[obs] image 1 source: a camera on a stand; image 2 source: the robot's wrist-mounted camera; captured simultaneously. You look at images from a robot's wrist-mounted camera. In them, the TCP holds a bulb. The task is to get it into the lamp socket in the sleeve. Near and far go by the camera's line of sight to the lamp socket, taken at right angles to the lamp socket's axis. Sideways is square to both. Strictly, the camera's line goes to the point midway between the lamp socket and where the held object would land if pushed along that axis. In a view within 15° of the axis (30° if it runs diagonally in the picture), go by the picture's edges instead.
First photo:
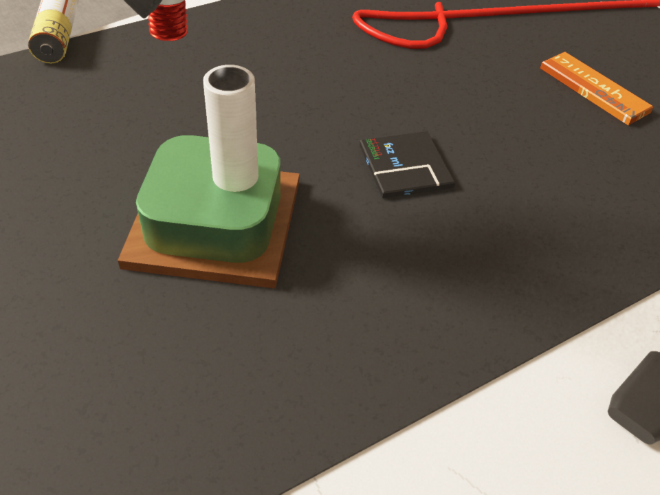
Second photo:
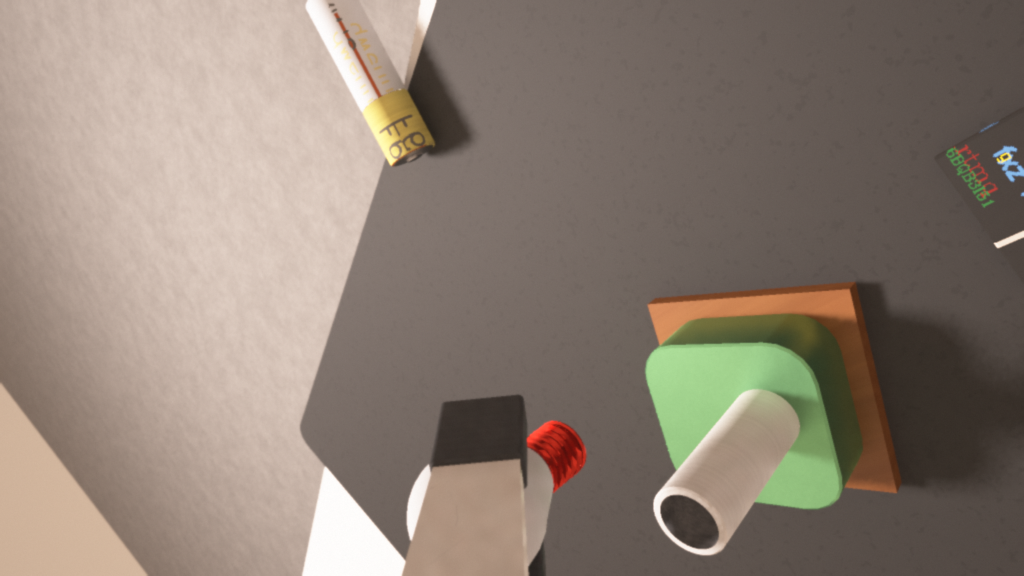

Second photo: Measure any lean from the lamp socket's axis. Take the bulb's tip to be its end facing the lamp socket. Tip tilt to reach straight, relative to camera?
5° toward the camera.

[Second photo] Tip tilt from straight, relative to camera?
5° away from the camera.

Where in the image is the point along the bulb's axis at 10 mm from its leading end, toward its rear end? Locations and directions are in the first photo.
(166, 6)

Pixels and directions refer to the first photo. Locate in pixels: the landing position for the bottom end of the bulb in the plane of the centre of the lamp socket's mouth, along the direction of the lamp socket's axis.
(169, 40)

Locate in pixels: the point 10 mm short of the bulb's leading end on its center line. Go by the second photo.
(539, 465)

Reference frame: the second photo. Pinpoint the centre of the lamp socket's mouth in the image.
(688, 522)

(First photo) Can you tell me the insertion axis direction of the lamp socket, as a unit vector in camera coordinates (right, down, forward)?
[-0.04, 0.67, 0.74]

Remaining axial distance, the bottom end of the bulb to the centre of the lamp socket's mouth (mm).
3 mm

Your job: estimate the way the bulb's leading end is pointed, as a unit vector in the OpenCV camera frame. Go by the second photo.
[0.62, -0.29, 0.73]

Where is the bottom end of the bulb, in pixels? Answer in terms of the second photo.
(564, 446)

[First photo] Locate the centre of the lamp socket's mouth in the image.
(229, 78)

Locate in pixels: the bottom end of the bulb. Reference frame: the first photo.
(168, 32)

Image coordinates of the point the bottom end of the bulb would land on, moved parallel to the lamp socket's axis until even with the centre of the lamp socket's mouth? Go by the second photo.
(571, 438)

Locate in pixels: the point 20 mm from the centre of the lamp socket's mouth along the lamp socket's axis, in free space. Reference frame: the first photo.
(225, 27)
